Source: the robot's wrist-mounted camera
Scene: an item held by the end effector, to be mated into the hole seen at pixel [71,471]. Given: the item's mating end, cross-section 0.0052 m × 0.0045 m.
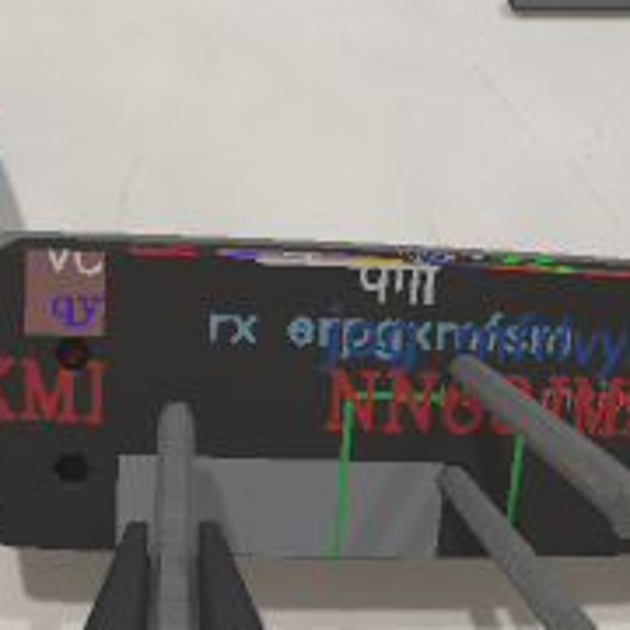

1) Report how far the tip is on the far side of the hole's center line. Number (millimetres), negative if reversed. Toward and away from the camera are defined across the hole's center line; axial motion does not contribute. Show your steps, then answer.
Tip at (176, 416), hole at (71, 471)
Gap along the axis ≈ 6.3 mm
Pushed straight in, it lands at (176, 406)
Its miss has a component of 81.5 px toward the camera
Scale that way ≈ 5.91 px/mm
Offset = 81.5 / 5.91 = 13.8 mm
Answer: -13.8
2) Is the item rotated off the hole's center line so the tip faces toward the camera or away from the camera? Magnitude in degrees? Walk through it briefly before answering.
If it were straight, the item would be seen about 15° from end-on
It's seen about 19° from end-on
Its tail end leans 19 - 15 = 4° away from the camera, so its tip points toward the camera
Answer: 4° toward
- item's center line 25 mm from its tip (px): (175, 480)
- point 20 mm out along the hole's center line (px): (58, 515)
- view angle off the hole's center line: 19°
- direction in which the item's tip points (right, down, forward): [0.04, -0.27, 0.96]
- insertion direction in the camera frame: [0.03, -0.20, 0.98]
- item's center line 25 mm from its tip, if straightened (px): (176, 467)
